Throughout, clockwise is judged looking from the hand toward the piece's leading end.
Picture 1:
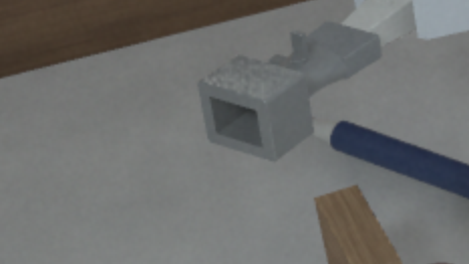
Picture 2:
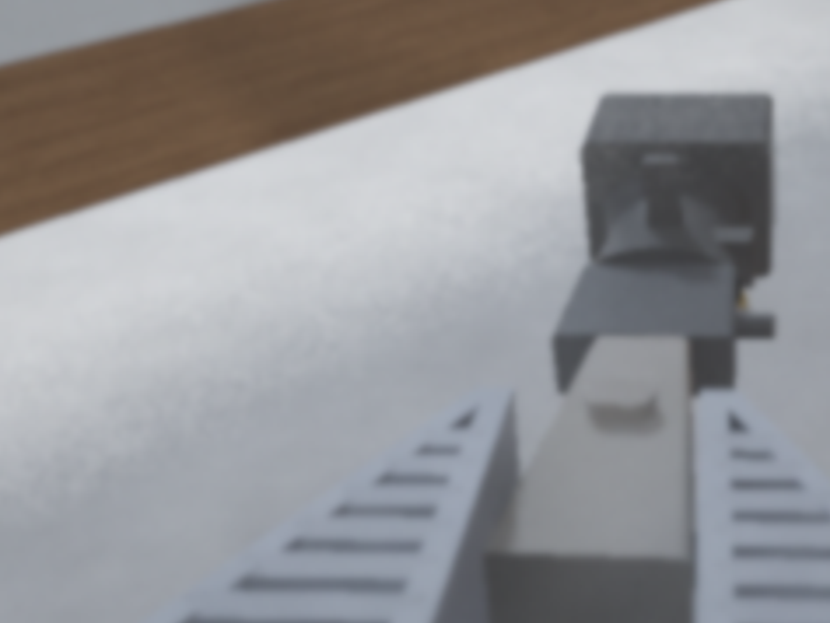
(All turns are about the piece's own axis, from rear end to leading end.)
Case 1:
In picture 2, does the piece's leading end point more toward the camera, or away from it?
Away

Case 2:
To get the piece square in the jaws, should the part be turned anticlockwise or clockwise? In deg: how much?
3° clockwise
